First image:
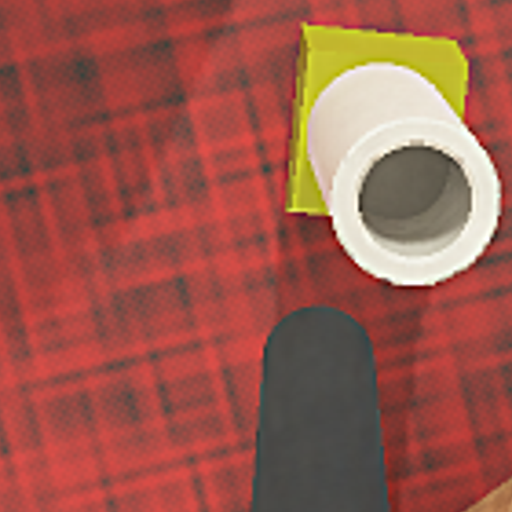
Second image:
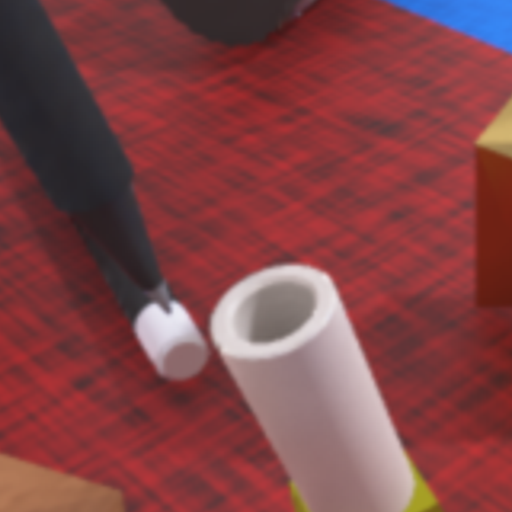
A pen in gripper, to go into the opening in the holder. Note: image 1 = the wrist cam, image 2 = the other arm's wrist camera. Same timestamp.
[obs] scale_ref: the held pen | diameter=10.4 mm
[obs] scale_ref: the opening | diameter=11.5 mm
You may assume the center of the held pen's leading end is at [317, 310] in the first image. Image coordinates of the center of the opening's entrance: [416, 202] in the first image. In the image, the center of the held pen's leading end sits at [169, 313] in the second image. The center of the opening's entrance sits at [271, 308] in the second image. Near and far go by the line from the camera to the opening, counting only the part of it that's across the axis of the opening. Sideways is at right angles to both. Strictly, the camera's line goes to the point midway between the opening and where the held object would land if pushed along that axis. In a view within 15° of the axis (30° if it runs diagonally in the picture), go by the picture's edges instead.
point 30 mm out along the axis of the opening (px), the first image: [451, 265]
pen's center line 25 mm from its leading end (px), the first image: [318, 373]
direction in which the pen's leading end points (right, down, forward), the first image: [-0.04, -0.26, 0.97]
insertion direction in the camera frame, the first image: [-0.10, -0.25, 0.96]
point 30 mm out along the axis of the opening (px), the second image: [174, 108]
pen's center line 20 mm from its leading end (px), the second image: [94, 187]
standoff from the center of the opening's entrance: 0.2 mm
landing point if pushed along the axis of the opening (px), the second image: [170, 314]
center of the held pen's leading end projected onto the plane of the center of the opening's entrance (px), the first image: [317, 309]
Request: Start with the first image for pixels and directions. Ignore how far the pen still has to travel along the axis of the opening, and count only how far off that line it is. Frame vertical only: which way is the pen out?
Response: Toward the bottom
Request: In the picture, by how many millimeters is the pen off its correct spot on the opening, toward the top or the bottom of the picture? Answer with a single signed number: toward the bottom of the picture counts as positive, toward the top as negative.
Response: +10.8 mm
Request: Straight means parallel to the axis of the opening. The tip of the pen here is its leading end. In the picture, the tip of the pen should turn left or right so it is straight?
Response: left
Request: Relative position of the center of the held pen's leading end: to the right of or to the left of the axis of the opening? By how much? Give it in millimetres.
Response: left, 10.0 mm
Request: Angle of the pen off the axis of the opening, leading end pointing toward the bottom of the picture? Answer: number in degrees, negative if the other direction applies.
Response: 0
